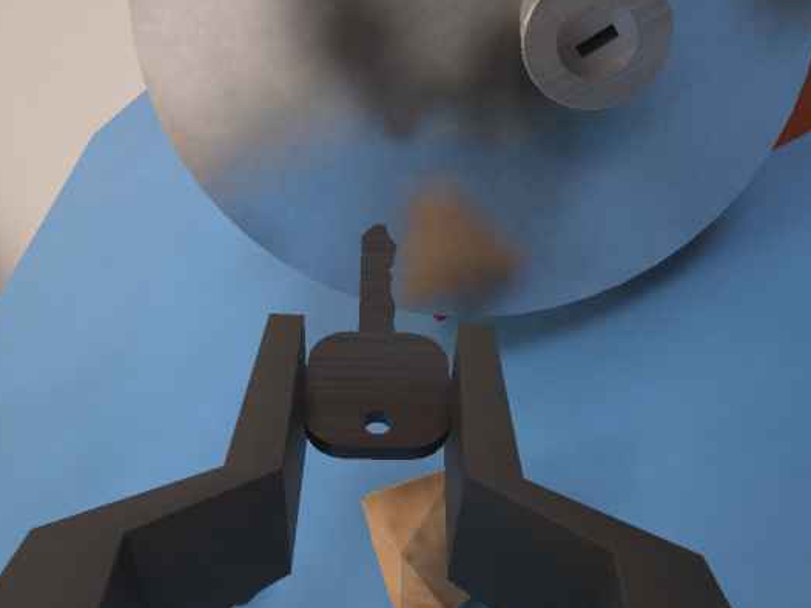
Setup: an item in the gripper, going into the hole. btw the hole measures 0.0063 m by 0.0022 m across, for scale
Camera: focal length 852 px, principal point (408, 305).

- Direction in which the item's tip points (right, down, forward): [-0.02, -0.72, 0.69]
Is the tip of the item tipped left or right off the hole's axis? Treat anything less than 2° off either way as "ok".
Left
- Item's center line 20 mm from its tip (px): (378, 314)
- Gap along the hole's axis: 5.9 mm
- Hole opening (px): (597, 41)
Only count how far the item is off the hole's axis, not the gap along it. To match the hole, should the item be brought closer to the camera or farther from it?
Closer
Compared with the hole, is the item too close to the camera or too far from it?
Too far
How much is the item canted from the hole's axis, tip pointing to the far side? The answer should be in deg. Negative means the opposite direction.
-8.0
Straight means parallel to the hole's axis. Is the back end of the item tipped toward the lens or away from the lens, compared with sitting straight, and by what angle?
Away from the lens, 8.0°
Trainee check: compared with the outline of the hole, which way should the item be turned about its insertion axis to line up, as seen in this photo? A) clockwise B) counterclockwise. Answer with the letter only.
B
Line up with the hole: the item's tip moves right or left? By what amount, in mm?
33.5 mm right
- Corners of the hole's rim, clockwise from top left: (574, 46), (612, 23), (619, 35), (582, 58)
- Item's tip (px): (379, 228)
